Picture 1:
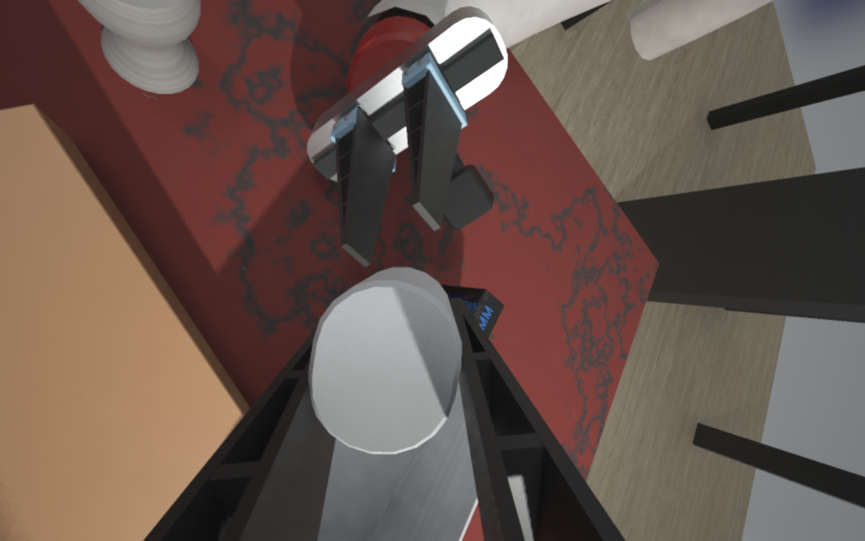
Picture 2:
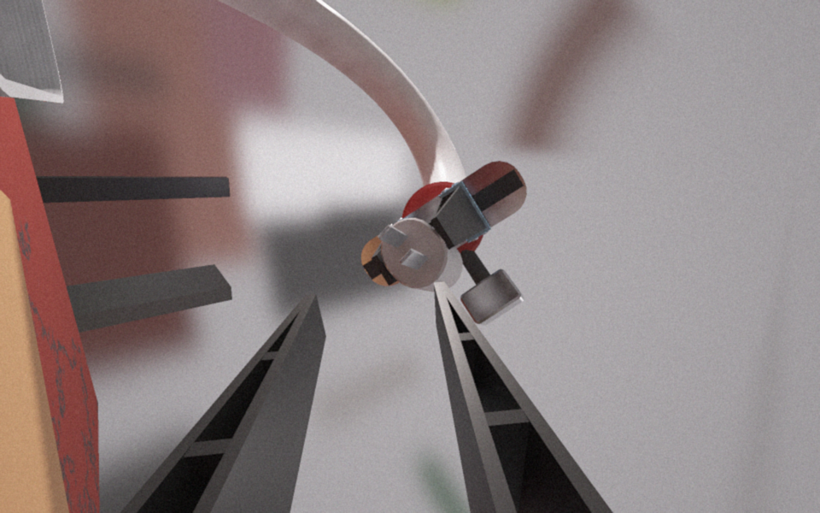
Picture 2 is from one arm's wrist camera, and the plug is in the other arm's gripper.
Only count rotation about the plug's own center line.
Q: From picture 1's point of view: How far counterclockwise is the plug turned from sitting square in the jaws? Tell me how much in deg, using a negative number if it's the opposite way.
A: -14.9
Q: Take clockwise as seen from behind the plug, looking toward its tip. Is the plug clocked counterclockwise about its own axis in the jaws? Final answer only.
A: No
